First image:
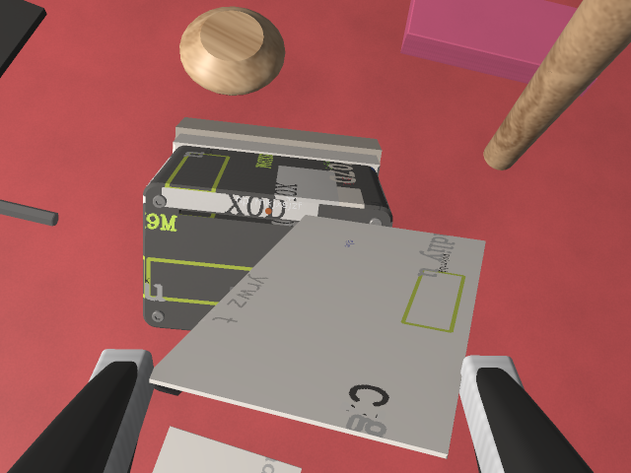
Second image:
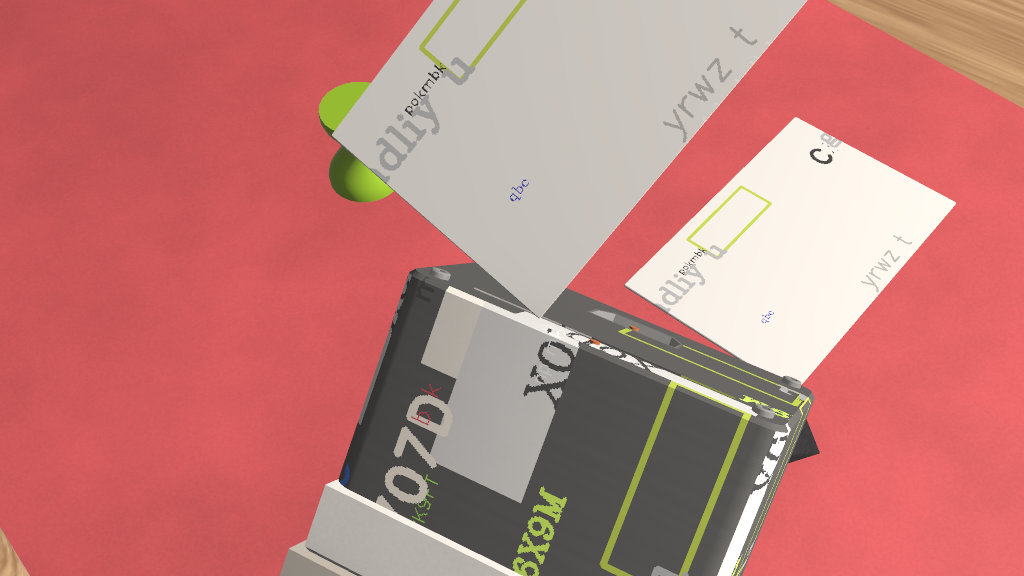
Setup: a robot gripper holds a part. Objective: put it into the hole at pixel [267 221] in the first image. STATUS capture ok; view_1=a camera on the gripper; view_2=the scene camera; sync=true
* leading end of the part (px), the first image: (391, 228)
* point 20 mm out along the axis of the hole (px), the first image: (262, 248)
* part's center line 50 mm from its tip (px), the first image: (344, 310)
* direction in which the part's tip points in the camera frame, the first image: [0.32, -0.38, 0.87]
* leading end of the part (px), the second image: (434, 226)
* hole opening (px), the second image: (599, 341)
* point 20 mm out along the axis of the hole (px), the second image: (636, 242)
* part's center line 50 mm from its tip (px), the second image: (600, 17)
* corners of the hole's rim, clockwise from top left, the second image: (475, 289), (478, 288), (731, 396), (730, 397)
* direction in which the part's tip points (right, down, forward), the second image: [-0.62, 0.75, 0.22]
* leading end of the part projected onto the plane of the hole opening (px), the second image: (418, 270)
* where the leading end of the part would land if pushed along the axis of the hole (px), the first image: (387, 216)
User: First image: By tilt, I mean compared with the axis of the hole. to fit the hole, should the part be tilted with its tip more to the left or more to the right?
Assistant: left
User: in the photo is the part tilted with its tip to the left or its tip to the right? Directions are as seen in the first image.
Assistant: right
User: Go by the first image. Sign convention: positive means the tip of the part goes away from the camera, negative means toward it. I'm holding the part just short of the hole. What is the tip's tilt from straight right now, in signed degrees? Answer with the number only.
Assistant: 2
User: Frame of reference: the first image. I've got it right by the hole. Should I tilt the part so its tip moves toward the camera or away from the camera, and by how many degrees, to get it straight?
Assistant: Tip toward the camera, 2°
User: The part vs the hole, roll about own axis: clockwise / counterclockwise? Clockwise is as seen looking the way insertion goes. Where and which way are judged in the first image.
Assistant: counterclockwise
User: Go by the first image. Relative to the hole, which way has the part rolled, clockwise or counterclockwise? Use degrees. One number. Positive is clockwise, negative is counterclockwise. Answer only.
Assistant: -6
